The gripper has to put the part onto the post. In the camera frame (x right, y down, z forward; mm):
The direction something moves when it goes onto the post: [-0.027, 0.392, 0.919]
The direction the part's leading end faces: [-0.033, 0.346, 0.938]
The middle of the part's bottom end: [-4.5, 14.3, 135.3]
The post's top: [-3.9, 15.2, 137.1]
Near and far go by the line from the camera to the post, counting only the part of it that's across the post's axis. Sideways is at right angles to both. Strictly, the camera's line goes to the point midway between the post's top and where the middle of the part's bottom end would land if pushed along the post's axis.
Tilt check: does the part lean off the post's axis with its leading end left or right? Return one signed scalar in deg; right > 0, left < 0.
0
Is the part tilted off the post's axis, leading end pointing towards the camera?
No
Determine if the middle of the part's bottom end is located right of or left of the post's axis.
Left
